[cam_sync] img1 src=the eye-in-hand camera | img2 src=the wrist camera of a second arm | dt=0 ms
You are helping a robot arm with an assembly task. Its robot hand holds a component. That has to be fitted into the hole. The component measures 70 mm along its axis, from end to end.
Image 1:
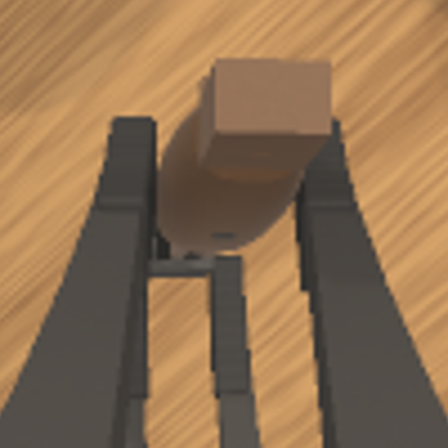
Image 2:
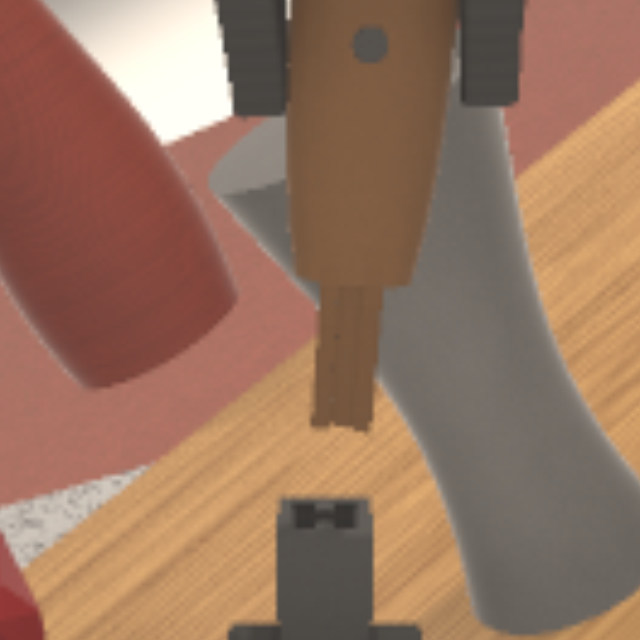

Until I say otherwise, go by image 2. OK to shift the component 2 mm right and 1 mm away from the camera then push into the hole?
Not yet. That move goes the wrong way. Tilt the component's rear end 4 degrees left and 5 degrees towards the camera, pivoting on its leading end. Turn it 3 degrees counterclockwise, as seen from its rear end. Move the component 2 mm left and 1 mm away from the camera. Then guide it straight in.
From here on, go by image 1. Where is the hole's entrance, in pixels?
[178, 236]
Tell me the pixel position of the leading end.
[192, 236]
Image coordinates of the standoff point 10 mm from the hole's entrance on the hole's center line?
[180, 230]
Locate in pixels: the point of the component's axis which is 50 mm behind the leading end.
[242, 150]
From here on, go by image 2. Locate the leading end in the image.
[341, 422]
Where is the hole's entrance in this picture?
[324, 515]
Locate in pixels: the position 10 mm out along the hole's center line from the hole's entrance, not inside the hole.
[324, 421]
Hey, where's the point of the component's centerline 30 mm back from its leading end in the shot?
[367, 96]
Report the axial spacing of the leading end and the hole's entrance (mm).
10 mm
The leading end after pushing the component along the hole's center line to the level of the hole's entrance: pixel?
[341, 518]
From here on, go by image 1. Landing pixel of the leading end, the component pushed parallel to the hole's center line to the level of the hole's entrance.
[190, 241]
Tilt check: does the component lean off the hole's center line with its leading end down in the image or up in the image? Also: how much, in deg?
Down, 5 degrees
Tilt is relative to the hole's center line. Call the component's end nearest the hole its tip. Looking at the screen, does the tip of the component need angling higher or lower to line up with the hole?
Higher
